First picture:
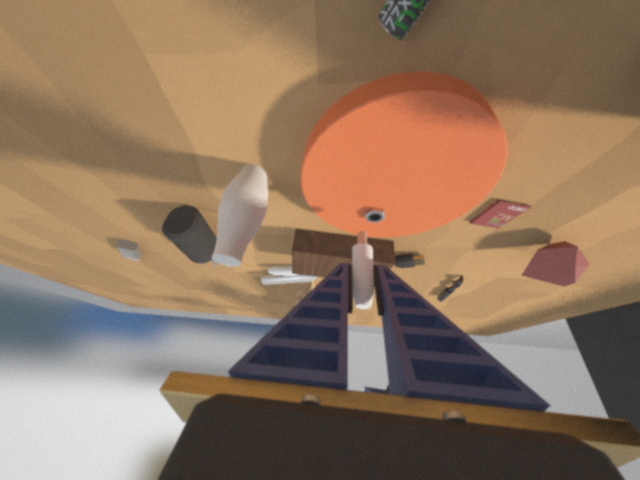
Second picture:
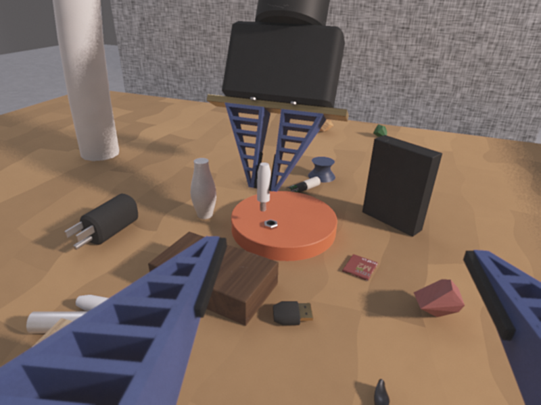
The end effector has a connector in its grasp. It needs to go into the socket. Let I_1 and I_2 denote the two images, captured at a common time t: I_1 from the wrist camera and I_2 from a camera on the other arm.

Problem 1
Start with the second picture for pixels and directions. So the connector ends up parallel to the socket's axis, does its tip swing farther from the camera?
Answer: yes

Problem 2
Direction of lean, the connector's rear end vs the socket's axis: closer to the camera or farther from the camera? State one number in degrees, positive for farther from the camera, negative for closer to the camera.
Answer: 3

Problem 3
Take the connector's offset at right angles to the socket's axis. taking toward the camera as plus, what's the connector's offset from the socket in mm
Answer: -2.3 mm

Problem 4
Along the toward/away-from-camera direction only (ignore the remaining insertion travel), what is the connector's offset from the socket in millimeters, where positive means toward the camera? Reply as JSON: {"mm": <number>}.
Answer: {"mm": -2.3}

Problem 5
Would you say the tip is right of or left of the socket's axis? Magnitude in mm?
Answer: left, 7.4 mm
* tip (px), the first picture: (362, 232)
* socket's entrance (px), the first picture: (374, 217)
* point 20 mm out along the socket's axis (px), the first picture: (376, 246)
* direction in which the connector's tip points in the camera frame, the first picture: [0.09, -0.83, 0.55]
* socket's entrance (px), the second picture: (270, 222)
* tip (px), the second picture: (262, 210)
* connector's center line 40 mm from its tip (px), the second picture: (264, 168)
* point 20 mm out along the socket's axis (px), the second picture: (271, 203)
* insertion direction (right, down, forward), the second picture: [-0.02, 0.87, 0.50]
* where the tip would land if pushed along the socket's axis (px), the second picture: (262, 221)
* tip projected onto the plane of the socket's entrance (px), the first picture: (361, 217)

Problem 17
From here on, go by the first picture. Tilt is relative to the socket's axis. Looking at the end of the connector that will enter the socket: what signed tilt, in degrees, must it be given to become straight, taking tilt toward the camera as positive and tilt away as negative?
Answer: 3°

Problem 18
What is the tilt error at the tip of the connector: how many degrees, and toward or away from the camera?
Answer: 3° away from the camera
